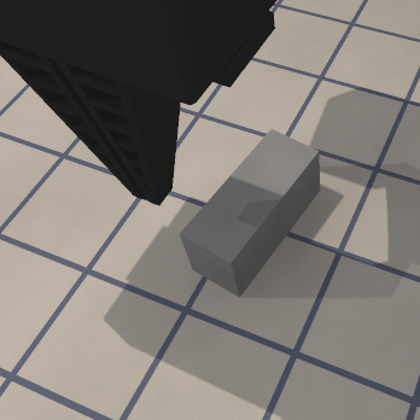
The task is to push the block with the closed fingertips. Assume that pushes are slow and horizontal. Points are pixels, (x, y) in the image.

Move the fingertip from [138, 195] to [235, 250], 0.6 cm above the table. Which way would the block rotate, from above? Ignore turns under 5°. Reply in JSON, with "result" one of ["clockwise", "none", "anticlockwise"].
{"result": "anticlockwise"}

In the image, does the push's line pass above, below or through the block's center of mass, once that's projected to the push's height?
Below it

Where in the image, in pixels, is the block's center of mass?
[256, 210]
